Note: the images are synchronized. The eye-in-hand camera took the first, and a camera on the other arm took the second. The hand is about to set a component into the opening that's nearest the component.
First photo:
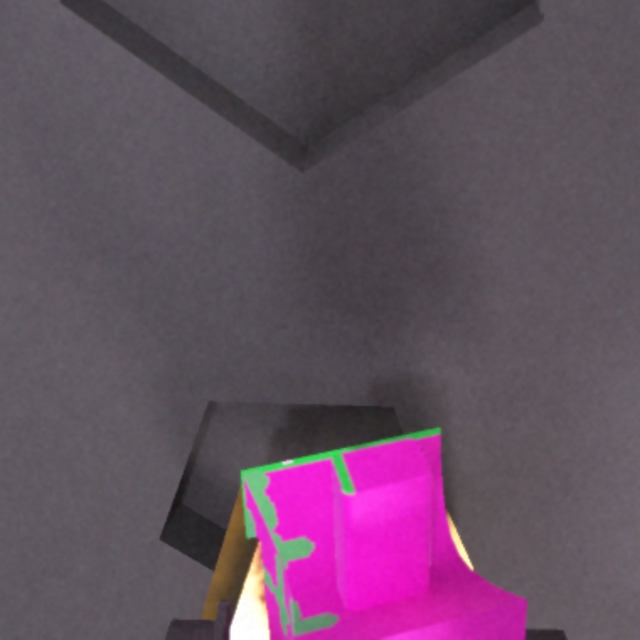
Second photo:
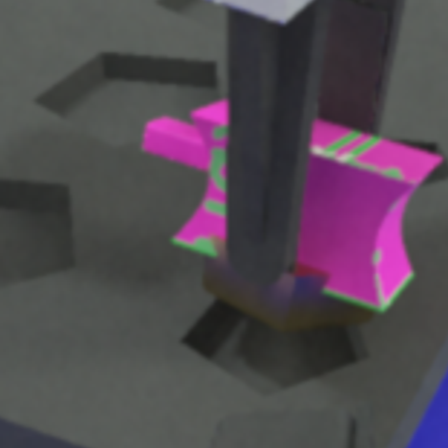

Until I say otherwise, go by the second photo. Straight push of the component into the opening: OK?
No. Tilt the component's back end 11 degrees left and 14 degrees to the near side, pivoting on its leading end. Roll it 3 degrees clockwise, as seen from its back end. Shift the component 1.6 mm left and 3.2 mm to the near side. Then slide it straight in.
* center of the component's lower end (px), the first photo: (331, 537)
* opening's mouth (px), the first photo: (300, 506)
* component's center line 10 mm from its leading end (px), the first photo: (355, 612)
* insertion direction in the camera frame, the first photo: [0.00, -0.36, 0.93]
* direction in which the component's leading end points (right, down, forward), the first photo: [-0.30, -0.41, 0.86]
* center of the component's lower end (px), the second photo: (288, 296)
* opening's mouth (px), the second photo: (278, 329)
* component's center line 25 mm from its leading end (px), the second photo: (317, 153)
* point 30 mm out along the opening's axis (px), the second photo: (277, 174)
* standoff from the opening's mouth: 4.5 mm
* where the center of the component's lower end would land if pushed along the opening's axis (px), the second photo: (288, 317)
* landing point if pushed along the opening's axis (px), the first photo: (333, 508)
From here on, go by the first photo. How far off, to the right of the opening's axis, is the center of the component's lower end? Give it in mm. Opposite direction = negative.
3.6
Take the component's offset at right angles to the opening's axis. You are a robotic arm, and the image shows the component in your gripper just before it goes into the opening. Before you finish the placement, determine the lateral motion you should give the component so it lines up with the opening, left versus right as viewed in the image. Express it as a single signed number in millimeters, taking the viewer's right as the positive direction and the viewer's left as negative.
-3.6 mm
